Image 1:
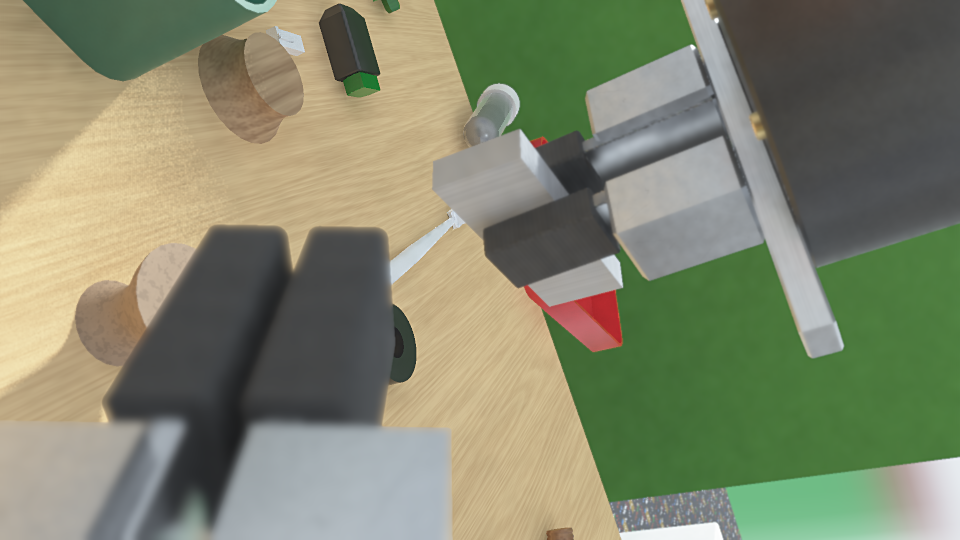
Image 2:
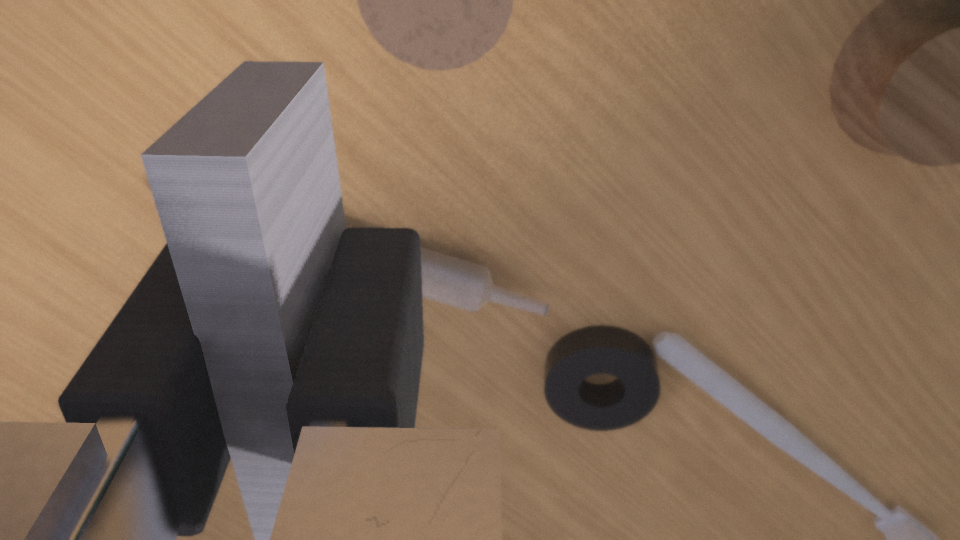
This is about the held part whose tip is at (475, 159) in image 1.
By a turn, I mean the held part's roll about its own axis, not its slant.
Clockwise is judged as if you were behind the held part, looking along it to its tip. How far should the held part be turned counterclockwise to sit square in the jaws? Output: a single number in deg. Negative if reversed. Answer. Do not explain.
-4
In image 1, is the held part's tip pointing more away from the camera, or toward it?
Toward
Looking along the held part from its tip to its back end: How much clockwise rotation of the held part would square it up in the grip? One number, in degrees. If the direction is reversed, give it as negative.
-4
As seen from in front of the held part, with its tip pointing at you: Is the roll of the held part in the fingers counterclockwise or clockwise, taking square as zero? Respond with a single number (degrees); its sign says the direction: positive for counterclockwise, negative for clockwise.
-4
